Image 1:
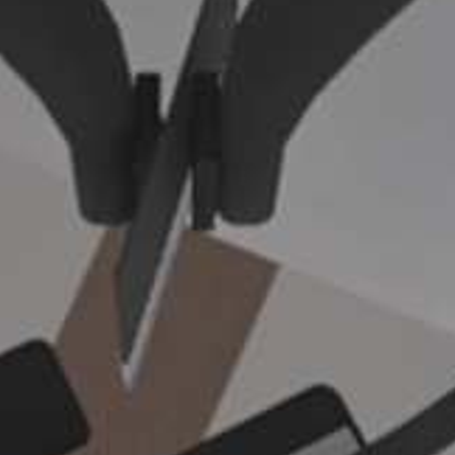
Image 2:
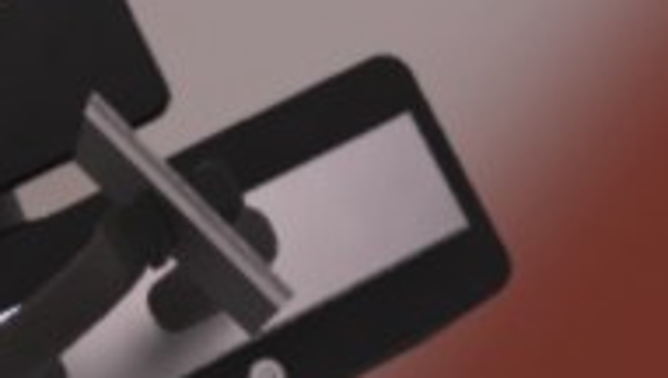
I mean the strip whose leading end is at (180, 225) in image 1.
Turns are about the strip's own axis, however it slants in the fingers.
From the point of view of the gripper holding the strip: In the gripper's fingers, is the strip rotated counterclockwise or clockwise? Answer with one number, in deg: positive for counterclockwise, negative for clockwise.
-17
